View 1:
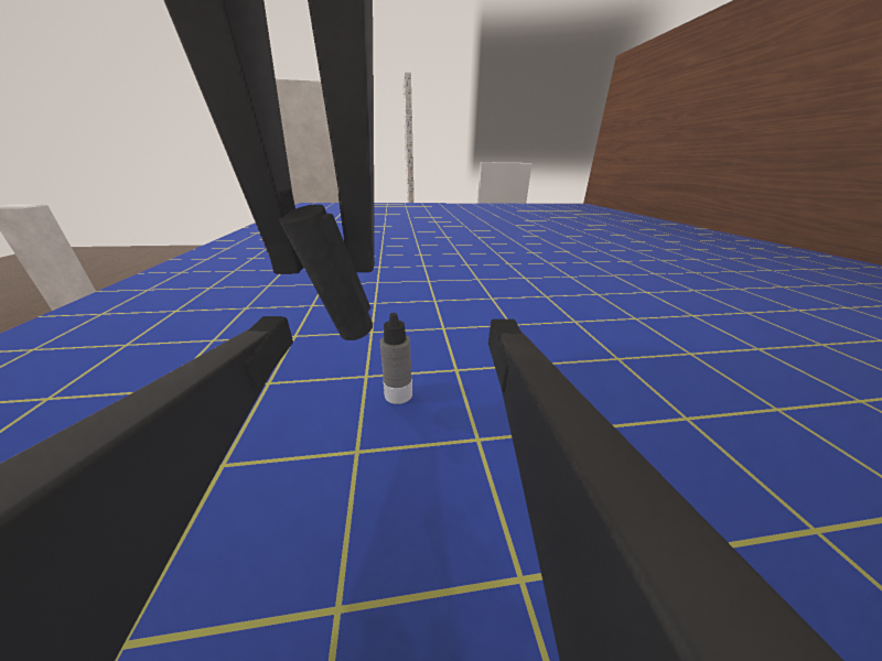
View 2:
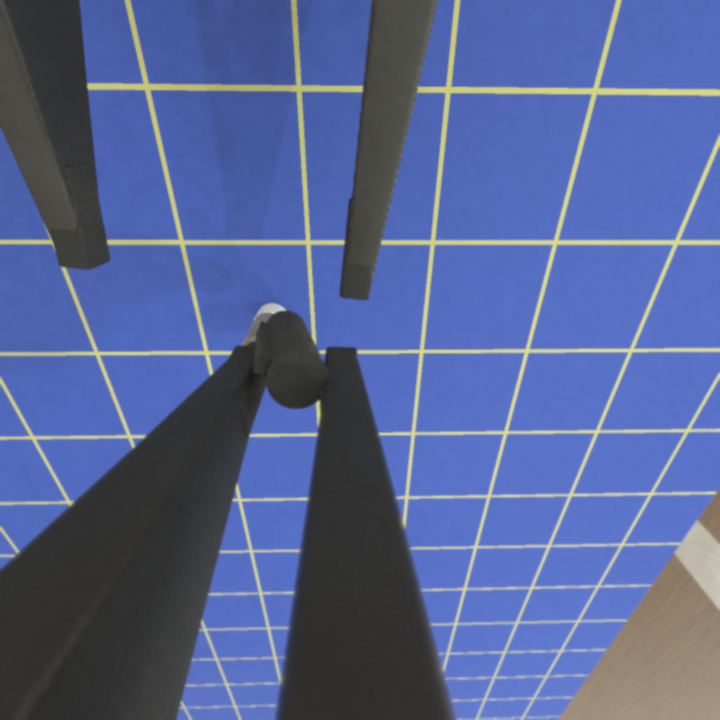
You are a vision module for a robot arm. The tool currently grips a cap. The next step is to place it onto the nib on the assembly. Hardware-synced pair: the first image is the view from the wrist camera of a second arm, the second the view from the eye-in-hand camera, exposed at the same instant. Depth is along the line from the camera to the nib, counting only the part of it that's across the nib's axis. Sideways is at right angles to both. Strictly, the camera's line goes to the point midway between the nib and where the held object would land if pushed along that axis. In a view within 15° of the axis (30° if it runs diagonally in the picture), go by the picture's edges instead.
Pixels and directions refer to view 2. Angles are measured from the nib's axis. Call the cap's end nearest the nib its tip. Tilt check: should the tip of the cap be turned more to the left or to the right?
right
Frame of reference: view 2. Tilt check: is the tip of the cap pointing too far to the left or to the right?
left
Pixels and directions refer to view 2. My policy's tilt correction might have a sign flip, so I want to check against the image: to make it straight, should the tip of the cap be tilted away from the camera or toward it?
The tip should be tilted toward the camera.
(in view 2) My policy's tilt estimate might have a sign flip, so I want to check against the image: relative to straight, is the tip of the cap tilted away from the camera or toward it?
The tip is tilted away from the camera.
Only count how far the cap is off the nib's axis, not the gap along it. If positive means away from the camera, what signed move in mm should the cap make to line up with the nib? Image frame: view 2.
+20.3 mm
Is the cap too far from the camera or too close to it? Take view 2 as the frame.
Too close to the camera, by 20.3 mm.
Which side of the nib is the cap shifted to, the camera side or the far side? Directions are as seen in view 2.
The camera side, 20.3 mm.
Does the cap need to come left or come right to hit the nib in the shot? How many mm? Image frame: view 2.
Left, 5.7 mm
